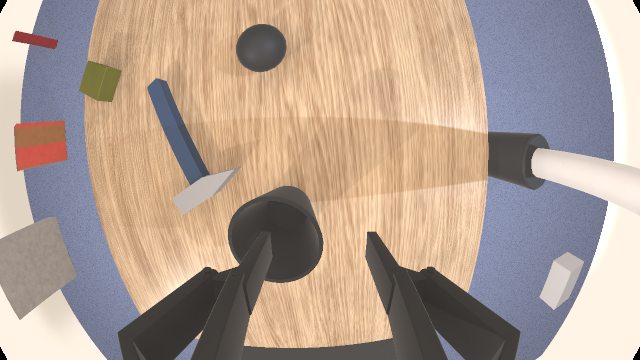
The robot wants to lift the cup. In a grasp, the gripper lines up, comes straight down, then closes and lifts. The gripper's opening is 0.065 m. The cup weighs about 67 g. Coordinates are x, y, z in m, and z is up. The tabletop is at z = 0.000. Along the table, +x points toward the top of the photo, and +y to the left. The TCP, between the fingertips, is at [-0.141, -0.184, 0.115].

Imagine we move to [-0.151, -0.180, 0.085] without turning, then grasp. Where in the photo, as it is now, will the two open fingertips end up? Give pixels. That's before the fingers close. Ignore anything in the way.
[273, 239] and [352, 239]

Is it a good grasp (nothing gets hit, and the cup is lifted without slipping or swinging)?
Yes.

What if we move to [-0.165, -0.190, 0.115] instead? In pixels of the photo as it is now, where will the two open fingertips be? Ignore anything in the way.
[281, 274] and [370, 273]

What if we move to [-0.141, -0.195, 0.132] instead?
[283, 258] and [387, 256]

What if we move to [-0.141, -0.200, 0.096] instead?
[296, 234] and [380, 232]

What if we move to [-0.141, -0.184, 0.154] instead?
[258, 277] and [379, 277]

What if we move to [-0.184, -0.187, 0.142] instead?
[274, 317] and [371, 316]

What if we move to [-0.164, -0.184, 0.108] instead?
[275, 267] and [362, 267]

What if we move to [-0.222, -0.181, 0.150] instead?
[270, 355] and [358, 356]

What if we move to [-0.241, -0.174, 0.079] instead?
[277, 311] and [340, 312]
